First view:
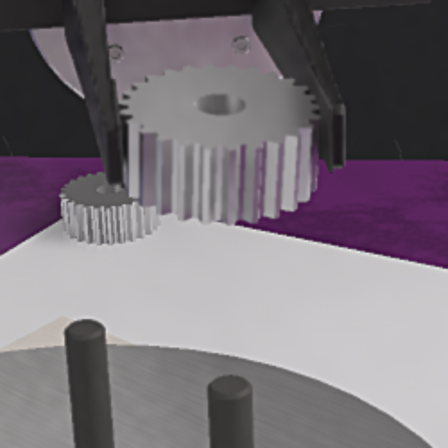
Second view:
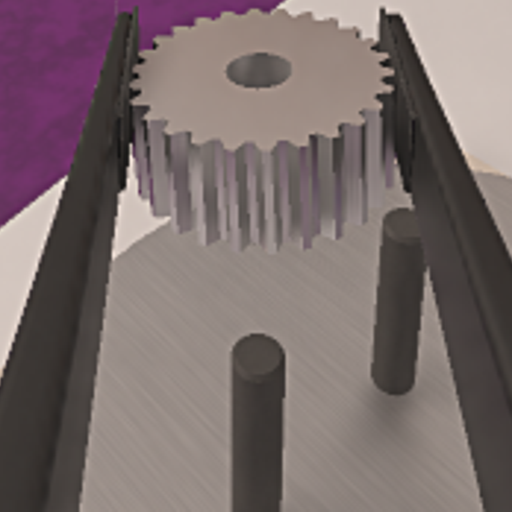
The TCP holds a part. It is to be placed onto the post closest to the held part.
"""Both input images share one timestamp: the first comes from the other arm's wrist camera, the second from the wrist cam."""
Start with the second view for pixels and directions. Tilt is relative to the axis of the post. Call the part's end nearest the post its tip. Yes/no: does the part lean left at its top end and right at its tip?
yes
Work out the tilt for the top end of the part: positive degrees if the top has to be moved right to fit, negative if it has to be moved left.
+3°
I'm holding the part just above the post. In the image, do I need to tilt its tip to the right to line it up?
No
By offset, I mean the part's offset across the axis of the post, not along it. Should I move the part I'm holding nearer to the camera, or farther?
I should move it farther.
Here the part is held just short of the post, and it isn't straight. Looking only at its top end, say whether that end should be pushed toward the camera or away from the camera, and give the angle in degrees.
Toward the camera, 6°
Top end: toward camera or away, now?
away
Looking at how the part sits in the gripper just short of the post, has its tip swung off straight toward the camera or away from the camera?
Its tip has swung 6° toward the camera.
